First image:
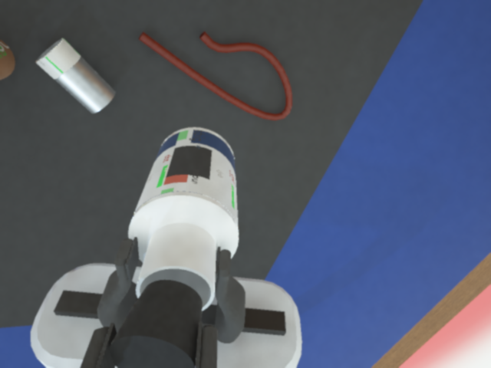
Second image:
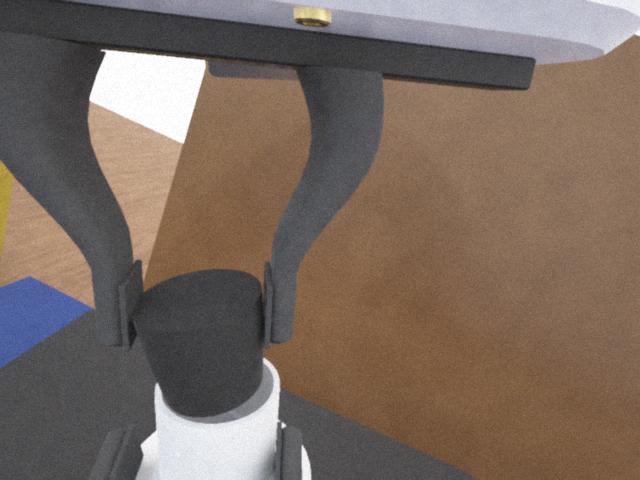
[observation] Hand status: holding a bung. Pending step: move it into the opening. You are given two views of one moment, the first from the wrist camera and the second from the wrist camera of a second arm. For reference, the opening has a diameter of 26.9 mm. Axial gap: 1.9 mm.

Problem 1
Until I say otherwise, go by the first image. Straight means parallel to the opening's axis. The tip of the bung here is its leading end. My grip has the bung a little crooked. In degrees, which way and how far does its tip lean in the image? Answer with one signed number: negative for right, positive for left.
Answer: -9°
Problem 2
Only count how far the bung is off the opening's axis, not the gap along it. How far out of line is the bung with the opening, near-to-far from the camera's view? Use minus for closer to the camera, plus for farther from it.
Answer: +2 mm
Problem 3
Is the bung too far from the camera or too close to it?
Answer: Too far from the camera, by 2 mm.
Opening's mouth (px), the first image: (175, 293)
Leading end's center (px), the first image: (172, 300)
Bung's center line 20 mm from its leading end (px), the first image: (154, 352)
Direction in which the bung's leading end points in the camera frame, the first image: [0.10, -0.53, 0.84]
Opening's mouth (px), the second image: (219, 382)
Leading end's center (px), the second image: (215, 381)
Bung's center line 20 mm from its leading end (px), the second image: (201, 308)
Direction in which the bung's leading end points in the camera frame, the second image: [0.06, 0.93, 0.36]
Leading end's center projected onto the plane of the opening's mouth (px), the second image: (214, 387)
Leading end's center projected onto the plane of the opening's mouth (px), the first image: (173, 296)
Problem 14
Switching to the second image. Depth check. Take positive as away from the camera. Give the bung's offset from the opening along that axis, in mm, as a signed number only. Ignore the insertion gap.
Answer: -2
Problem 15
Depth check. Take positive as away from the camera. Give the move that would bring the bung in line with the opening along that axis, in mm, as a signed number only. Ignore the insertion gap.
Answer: +2
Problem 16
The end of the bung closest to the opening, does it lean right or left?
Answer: It leans right.
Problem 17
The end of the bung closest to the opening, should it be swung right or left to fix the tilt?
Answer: It should be swung left.
